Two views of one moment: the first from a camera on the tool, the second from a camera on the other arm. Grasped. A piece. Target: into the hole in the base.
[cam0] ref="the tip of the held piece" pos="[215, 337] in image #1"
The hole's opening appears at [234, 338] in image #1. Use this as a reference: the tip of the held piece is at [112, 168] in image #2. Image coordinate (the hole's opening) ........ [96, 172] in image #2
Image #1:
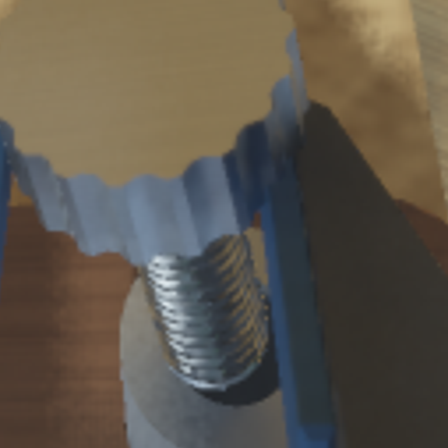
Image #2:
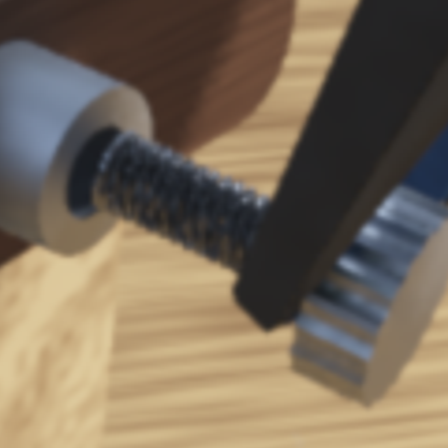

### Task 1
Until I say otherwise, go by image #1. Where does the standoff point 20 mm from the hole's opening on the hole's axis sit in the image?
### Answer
[236, 194]
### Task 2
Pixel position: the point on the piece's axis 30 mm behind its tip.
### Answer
[142, 58]
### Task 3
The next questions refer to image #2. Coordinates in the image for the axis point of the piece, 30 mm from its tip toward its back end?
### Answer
[401, 306]
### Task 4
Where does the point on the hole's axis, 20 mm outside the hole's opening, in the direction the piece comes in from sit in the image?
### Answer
[275, 254]
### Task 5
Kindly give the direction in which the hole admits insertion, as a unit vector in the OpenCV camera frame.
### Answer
[-0.80, -0.42, 0.43]
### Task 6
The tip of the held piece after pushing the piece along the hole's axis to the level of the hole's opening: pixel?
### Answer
[105, 164]
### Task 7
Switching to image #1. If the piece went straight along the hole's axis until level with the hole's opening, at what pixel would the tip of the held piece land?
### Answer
[215, 343]
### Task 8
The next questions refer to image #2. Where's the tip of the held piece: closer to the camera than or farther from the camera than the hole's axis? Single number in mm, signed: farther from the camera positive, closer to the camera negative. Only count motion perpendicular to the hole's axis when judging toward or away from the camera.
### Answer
1
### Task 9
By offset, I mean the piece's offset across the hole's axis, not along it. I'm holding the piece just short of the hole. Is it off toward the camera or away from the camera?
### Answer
It's off away from the camera.
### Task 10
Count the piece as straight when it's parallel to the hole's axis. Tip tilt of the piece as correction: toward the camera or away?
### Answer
As correction, the tip should be tilted 10.8° away from the camera.
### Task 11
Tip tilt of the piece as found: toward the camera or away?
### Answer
As found, the tip is tilted 10.8° toward the camera.
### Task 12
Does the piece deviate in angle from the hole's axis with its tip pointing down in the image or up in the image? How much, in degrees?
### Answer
up, 0.8°
